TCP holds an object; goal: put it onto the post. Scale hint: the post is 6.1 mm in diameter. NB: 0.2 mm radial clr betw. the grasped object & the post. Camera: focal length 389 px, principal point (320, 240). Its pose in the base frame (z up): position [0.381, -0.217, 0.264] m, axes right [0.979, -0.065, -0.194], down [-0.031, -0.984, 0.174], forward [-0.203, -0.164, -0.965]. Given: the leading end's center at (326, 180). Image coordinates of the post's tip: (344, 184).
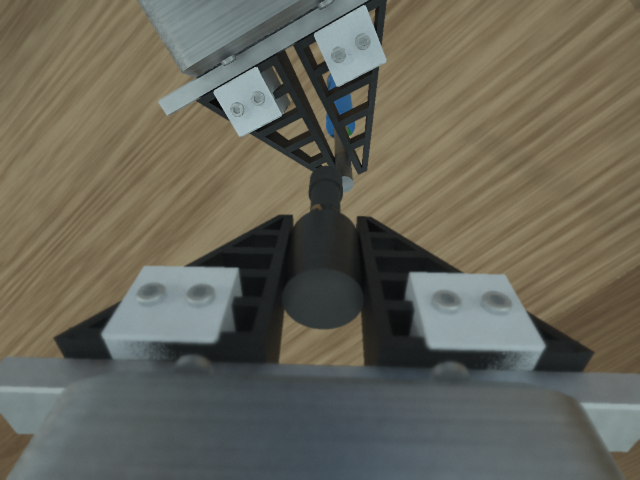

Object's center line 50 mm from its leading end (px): (323, 280)
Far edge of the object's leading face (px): (326, 194)
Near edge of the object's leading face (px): (325, 165)
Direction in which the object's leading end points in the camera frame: [0.03, -0.56, 0.83]
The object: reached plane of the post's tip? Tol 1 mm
No
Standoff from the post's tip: 2.9 mm
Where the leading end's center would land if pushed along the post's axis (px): (326, 176)
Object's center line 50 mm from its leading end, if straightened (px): (323, 282)
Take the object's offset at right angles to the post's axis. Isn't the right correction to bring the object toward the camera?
No
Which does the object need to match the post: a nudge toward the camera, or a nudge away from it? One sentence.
It needs a nudge away from the camera.
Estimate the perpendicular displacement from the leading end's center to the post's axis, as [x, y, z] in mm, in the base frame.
[5.5, -3.0, -2.2]
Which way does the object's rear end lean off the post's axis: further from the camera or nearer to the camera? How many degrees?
Nearer, 1°
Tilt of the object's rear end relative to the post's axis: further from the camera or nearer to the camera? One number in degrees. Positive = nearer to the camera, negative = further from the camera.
1
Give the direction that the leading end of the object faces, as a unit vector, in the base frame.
[-0.13, 0.42, -0.90]
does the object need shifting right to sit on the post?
yes
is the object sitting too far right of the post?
no
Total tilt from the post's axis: 1°
